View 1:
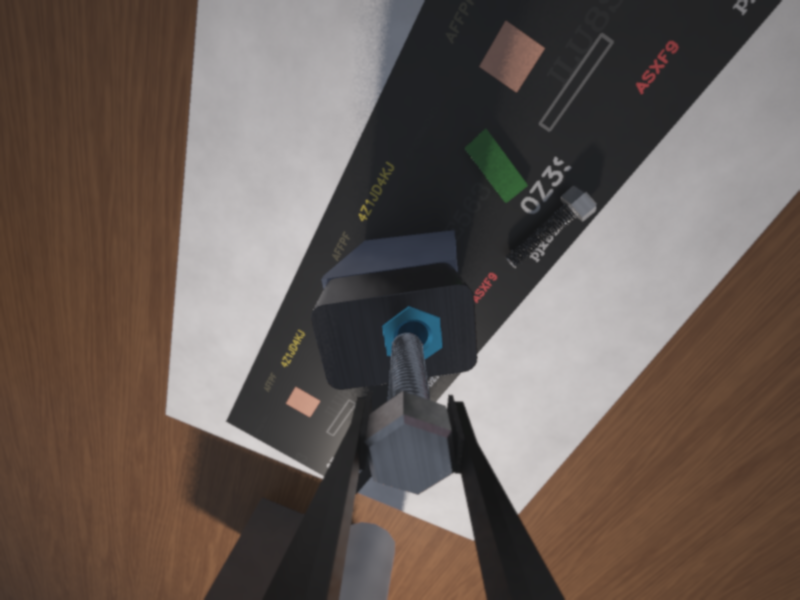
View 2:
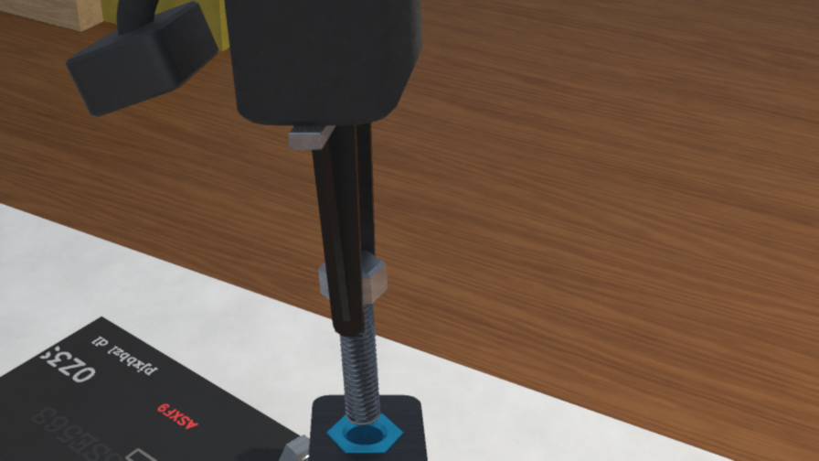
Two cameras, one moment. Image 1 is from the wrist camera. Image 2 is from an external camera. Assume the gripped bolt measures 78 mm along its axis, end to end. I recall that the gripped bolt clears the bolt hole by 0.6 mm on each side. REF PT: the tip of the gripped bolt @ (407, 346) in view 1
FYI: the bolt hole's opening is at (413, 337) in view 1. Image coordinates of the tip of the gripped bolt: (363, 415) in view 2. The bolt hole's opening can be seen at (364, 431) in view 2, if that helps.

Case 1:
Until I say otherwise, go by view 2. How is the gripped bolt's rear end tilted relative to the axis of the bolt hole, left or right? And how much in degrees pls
left, 4 degrees
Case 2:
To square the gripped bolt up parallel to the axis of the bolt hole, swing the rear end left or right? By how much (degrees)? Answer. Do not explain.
right, 4 degrees
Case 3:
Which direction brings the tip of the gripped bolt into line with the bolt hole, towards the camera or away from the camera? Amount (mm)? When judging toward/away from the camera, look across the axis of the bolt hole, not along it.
away, 4 mm
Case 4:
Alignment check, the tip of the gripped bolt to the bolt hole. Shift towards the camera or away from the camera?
away
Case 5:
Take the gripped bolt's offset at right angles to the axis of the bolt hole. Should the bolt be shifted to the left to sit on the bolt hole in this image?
No
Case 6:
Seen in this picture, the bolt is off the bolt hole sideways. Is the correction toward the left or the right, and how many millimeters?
Toward the right, 1 mm
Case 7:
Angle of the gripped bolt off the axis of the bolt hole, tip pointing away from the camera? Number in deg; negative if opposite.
3
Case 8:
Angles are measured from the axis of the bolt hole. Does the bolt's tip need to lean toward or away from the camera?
It needs to lean toward the camera.
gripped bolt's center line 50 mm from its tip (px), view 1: (409, 403)
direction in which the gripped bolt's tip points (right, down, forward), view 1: [0.02, -0.30, 0.95]
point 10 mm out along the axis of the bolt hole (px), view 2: (365, 413)
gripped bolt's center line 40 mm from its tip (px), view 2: (357, 340)
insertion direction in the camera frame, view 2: [-0.03, 0.93, 0.38]
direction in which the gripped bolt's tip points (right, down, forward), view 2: [0.04, 0.91, 0.42]
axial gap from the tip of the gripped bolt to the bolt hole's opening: 11 mm
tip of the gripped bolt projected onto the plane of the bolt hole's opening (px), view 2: (363, 436)
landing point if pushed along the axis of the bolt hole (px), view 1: (405, 336)
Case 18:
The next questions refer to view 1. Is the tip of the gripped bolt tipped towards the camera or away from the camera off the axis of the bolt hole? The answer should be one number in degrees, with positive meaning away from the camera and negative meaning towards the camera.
4
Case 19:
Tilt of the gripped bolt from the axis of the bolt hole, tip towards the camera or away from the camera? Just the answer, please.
away
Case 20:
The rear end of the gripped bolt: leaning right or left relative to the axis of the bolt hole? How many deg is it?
left, 3 degrees
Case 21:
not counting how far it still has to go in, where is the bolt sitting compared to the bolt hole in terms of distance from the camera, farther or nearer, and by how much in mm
nearer, 1 mm
